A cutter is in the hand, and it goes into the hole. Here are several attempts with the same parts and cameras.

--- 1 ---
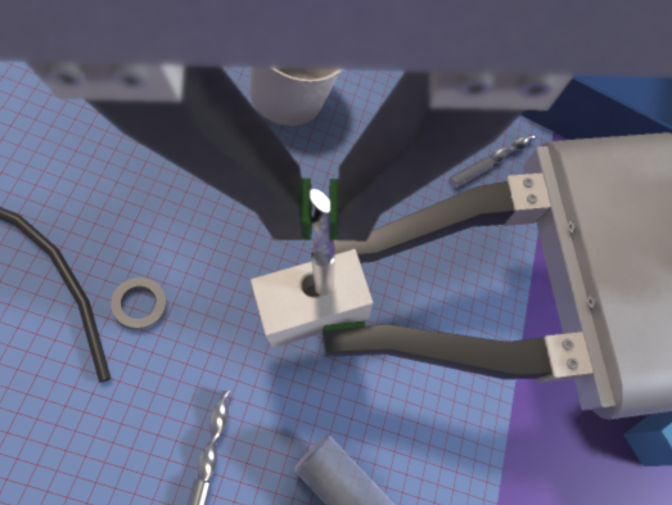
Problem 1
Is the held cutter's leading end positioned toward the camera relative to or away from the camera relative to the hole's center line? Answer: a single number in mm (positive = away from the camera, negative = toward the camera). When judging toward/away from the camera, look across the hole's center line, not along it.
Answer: -1

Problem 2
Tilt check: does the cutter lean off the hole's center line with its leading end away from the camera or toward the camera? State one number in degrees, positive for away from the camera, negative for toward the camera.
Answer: -4

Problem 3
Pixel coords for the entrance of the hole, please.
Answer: (313, 285)

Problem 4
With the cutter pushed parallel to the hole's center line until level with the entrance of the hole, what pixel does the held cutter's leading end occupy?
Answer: (324, 286)

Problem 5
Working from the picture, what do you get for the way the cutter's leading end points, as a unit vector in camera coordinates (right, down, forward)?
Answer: [-0.03, 0.39, 0.92]

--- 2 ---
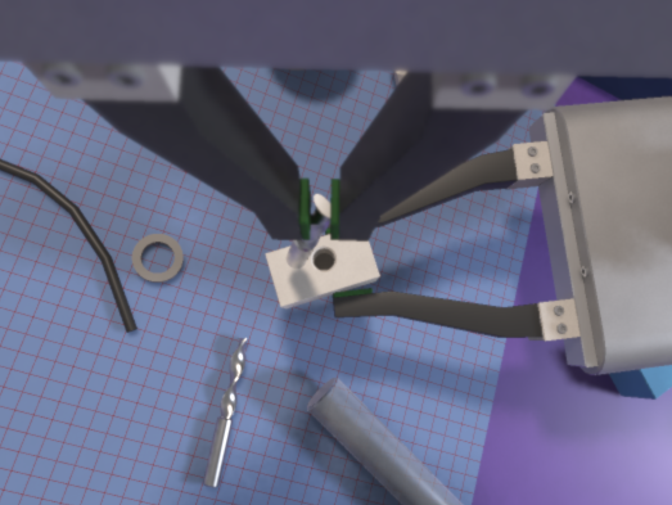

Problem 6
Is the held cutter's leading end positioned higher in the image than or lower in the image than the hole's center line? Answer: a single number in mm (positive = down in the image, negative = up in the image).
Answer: 1

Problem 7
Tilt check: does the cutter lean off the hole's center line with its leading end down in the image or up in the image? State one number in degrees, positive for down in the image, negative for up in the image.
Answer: 6

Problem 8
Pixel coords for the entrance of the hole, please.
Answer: (323, 259)

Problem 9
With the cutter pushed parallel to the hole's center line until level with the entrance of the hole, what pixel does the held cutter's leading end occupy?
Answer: (298, 262)

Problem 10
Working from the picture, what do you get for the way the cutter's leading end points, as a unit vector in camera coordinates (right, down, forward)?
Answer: [-0.20, 0.23, 0.95]

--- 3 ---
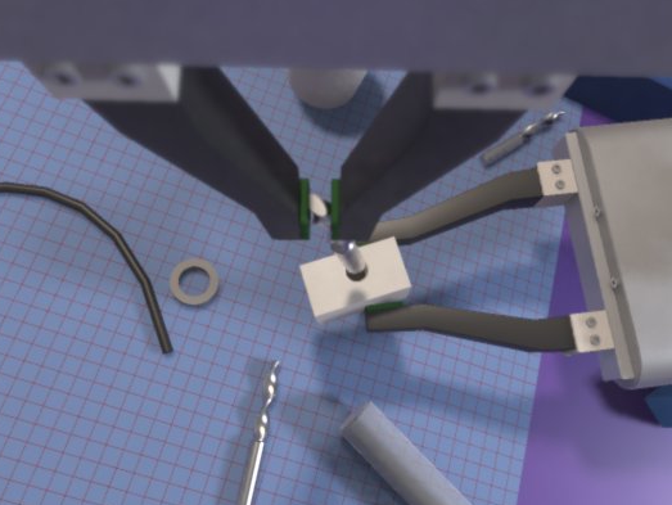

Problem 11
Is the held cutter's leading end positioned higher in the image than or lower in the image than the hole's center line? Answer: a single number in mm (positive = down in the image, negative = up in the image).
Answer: 2

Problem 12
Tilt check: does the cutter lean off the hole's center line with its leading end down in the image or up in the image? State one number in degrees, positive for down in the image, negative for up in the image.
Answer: 1

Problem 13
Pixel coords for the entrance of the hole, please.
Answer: (356, 270)

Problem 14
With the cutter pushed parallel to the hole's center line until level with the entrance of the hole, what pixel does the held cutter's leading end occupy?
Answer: (355, 274)

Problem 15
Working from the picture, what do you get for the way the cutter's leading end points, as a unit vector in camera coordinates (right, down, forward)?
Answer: [0.15, 0.26, 0.95]

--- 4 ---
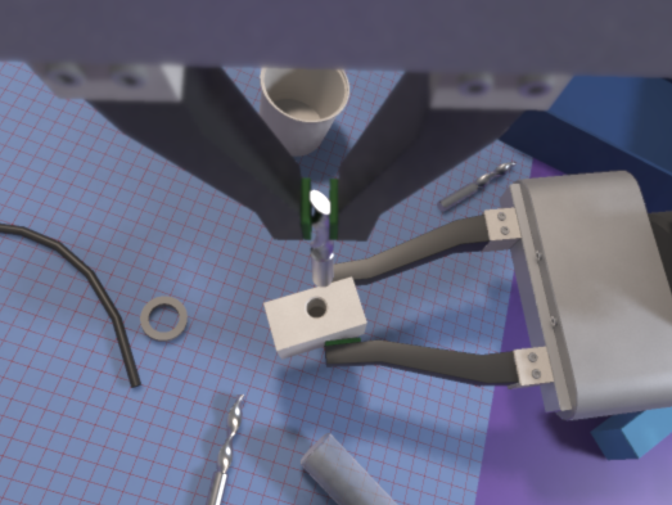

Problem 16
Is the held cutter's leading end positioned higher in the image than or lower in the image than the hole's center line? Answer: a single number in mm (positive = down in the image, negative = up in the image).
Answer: -2

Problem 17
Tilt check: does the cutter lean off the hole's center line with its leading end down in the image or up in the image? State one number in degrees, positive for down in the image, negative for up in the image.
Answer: 2

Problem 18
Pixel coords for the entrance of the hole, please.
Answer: (316, 307)

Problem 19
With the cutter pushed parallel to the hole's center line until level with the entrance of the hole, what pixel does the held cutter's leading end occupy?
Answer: (324, 303)

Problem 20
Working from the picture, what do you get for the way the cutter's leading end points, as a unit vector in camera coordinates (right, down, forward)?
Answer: [-0.04, 0.35, 0.94]

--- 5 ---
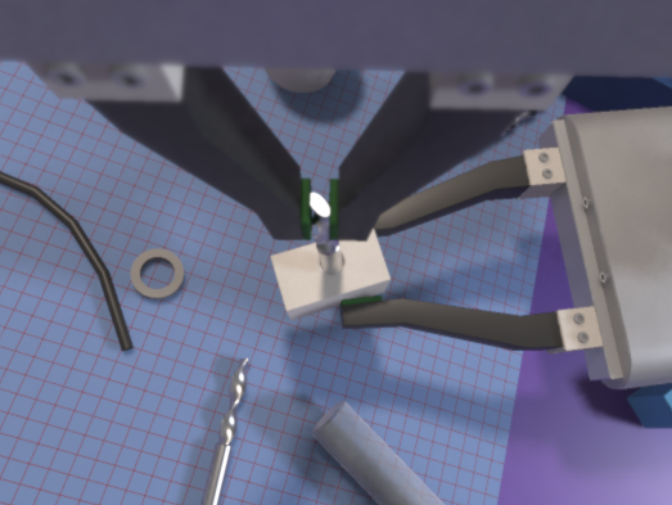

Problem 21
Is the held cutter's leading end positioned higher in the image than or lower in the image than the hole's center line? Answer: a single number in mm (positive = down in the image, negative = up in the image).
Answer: 2

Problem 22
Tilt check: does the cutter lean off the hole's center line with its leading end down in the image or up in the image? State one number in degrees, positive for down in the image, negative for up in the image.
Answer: 1

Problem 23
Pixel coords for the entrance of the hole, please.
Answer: (331, 261)

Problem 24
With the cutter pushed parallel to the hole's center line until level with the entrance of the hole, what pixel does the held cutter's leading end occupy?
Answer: (332, 266)

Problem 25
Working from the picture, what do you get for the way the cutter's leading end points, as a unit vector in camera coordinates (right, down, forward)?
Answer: [0.02, 0.27, 0.96]

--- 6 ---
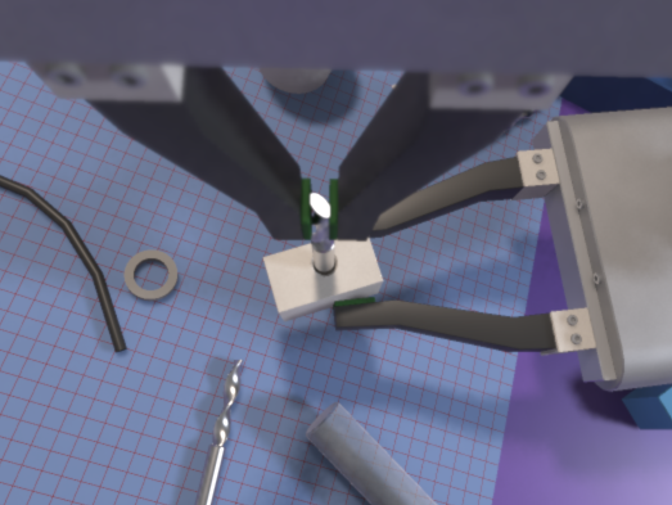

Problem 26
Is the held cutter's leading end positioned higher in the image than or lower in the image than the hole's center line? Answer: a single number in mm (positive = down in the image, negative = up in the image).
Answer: 0

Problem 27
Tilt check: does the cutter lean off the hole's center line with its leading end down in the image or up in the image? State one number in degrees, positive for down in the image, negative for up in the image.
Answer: 0

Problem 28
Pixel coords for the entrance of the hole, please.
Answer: (324, 263)

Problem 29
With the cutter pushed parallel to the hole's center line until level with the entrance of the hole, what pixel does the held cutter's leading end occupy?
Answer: (324, 263)

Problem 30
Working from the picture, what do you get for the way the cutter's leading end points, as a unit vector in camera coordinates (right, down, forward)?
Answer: [-0.03, 0.25, 0.97]

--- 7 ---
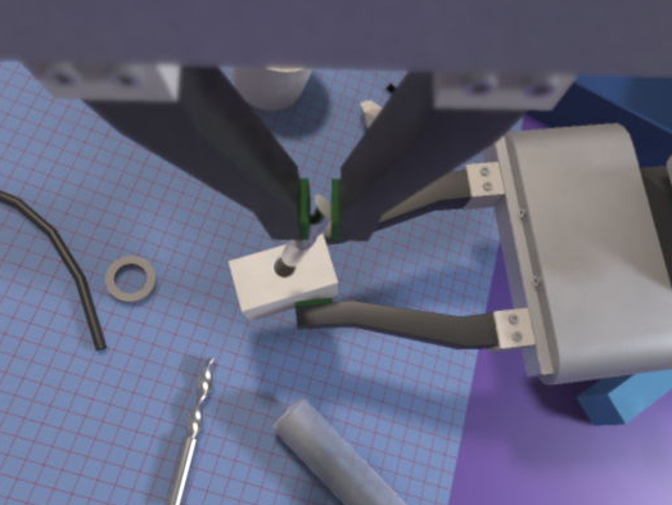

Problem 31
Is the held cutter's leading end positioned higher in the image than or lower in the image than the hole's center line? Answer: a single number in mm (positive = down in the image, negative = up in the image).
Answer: 2

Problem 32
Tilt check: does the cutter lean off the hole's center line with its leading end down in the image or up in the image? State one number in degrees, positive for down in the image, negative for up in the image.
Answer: -3

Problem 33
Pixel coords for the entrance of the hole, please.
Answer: (284, 266)

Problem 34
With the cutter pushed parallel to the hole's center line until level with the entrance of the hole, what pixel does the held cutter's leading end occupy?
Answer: (295, 271)

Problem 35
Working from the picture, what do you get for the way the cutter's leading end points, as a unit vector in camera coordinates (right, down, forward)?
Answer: [-0.22, 0.21, 0.95]

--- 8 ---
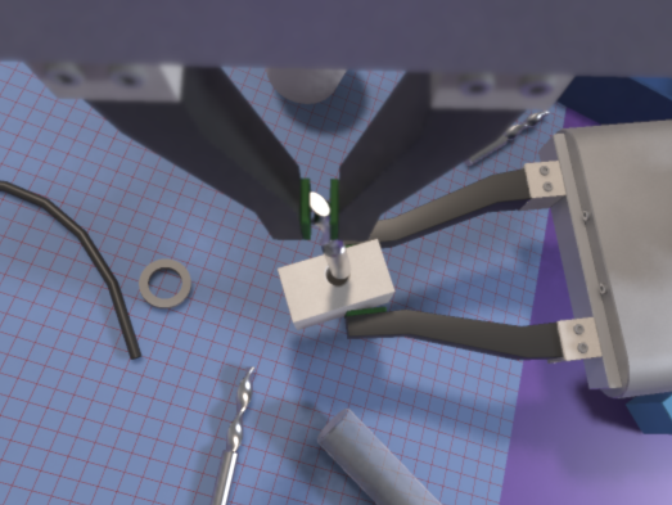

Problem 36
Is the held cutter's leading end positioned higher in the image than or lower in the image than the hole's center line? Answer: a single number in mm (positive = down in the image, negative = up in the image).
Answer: 0

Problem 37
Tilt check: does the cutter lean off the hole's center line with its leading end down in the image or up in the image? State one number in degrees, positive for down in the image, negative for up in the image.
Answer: 3

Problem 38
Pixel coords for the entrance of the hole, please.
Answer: (337, 274)

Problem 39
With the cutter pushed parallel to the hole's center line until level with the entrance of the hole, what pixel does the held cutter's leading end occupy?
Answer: (340, 273)

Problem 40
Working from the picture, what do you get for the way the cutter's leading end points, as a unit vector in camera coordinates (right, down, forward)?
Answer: [0.07, 0.29, 0.95]
